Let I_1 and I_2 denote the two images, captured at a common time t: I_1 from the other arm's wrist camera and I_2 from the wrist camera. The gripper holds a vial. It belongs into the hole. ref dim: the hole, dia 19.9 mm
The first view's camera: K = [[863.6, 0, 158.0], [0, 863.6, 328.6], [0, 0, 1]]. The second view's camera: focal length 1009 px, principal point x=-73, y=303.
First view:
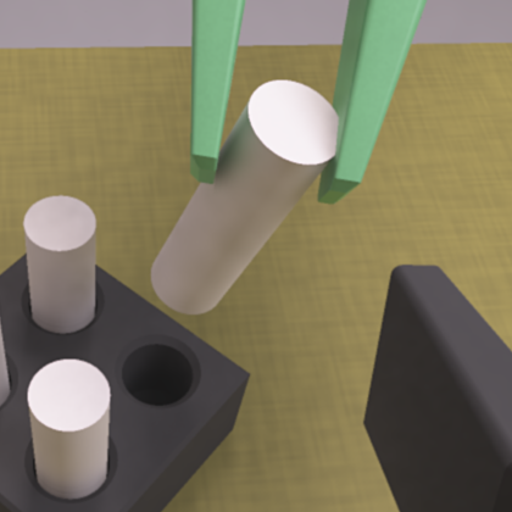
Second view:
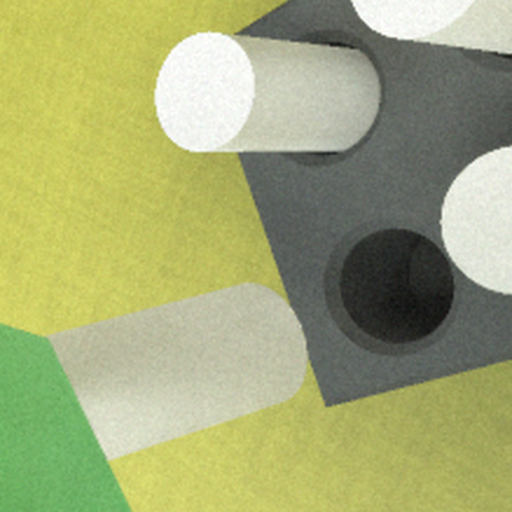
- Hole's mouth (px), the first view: x=158, y=370
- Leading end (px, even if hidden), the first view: x=186, y=282
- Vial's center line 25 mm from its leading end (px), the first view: x=222, y=229
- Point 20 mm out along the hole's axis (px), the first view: x=163, y=330
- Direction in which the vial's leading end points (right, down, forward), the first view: [-0.29, 0.41, 0.86]
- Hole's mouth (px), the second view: x=388, y=287
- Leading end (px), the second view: x=263, y=342
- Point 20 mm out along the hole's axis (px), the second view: x=327, y=298
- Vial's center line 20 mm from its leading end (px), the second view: x=157, y=373
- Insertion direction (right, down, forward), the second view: [0.77, -0.10, 0.63]
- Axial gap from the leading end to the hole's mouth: 38.0 mm
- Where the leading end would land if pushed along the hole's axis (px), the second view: x=389, y=315
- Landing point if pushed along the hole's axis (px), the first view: x=172, y=363
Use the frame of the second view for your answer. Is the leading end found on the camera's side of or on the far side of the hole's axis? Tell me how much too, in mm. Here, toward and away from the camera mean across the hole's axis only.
1.1 mm to the far side
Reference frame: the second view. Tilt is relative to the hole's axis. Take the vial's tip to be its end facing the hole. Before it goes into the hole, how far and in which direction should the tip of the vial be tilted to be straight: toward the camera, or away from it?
14° away from the camera
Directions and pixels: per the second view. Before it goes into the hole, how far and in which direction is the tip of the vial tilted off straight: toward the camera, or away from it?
14° toward the camera
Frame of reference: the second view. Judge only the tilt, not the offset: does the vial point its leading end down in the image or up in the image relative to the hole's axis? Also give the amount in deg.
4 deg up
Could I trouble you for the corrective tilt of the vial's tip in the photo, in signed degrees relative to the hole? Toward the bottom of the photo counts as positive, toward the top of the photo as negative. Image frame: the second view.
+4°
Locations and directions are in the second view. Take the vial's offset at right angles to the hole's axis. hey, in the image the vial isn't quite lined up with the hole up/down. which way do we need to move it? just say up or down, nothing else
up
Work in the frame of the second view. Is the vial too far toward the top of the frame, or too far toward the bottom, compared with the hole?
Too far toward the bottom
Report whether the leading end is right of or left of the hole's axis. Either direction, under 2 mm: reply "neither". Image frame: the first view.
Right
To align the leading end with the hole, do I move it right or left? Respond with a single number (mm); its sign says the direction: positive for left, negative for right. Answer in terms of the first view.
3.8
